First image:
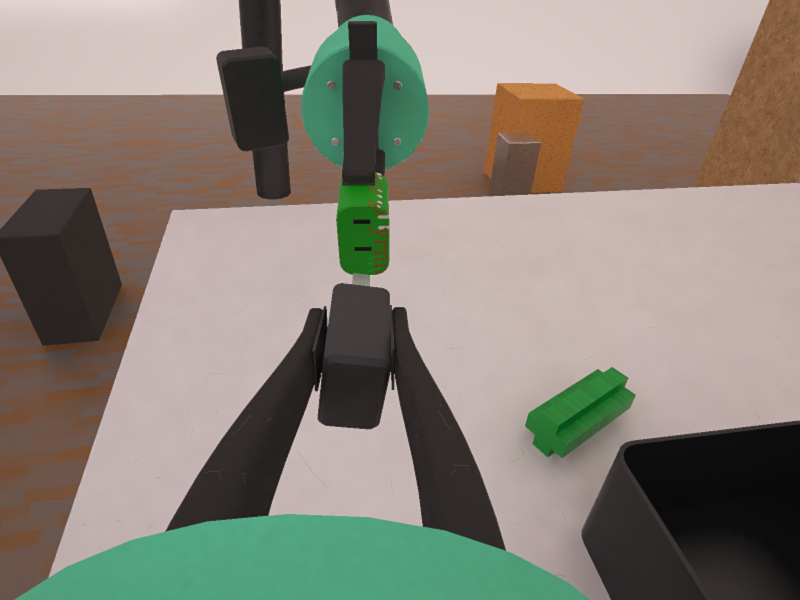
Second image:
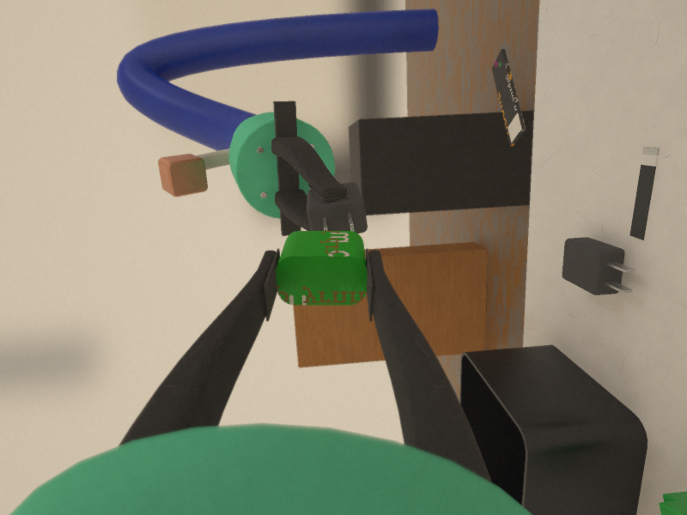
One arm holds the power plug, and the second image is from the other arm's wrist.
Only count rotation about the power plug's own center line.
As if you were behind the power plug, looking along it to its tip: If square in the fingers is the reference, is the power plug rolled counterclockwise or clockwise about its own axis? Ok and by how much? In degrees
8.8 degrees clockwise
